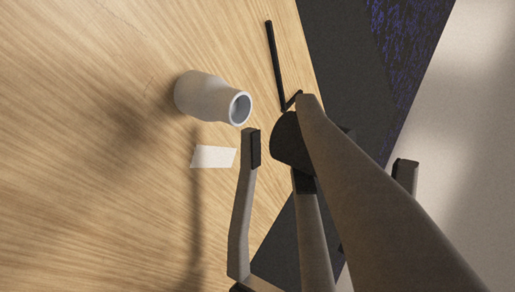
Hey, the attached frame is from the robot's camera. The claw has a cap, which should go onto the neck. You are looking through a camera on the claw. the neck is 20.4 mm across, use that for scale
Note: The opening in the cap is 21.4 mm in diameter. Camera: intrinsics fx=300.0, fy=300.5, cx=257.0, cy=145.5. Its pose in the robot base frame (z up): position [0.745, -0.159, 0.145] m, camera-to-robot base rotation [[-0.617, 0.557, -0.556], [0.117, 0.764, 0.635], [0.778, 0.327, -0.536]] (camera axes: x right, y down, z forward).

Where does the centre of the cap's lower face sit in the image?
(284, 135)
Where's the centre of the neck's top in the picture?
(241, 109)
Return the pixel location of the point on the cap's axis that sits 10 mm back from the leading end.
(301, 141)
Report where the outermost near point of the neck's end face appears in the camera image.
(230, 105)
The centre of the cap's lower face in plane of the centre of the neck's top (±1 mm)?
no
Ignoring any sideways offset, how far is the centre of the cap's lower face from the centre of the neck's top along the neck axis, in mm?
32.9 mm
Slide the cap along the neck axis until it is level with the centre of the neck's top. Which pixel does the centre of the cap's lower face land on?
(234, 116)
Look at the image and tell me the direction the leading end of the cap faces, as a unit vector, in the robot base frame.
[0.00, 0.00, -1.00]
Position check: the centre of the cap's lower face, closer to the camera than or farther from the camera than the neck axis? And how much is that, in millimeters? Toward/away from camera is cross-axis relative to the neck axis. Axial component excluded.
closer, 3.6 mm
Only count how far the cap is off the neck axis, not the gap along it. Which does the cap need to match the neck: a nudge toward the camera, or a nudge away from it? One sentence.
It needs a nudge away from the camera.
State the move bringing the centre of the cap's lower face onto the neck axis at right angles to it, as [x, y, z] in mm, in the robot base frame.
[-6.1, -1.2, 0.0]
